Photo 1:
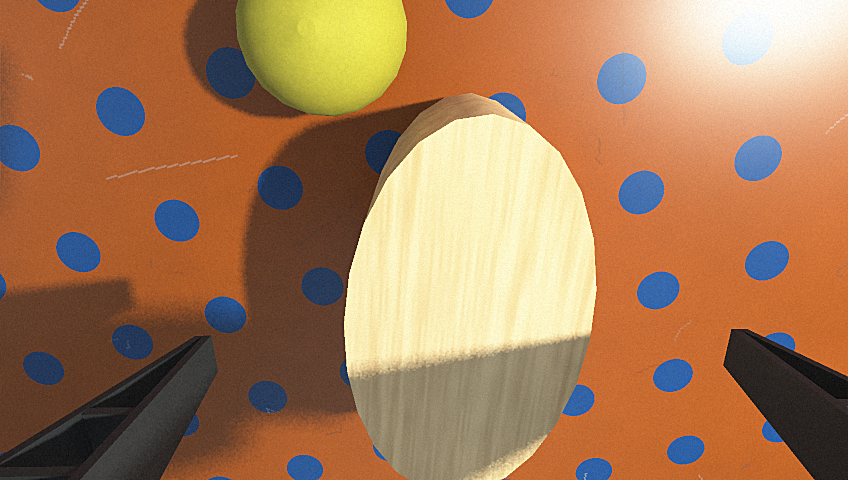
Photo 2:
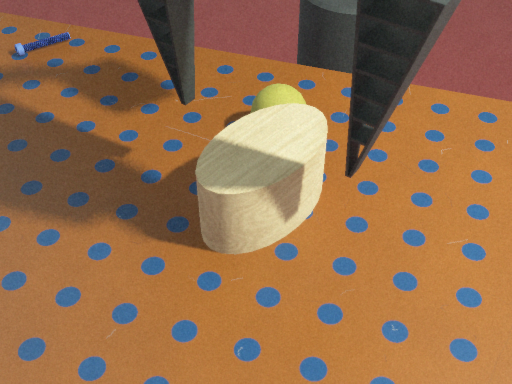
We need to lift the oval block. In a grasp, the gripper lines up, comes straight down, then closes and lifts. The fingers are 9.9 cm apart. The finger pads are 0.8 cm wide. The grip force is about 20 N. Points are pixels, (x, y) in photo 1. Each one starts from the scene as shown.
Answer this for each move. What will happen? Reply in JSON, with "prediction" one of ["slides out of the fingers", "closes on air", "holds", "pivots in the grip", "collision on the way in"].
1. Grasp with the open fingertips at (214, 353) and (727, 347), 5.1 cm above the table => {"prediction": "closes on air"}
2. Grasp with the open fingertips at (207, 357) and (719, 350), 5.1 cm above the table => {"prediction": "closes on air"}
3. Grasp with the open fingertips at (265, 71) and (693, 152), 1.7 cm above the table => {"prediction": "collision on the way in"}
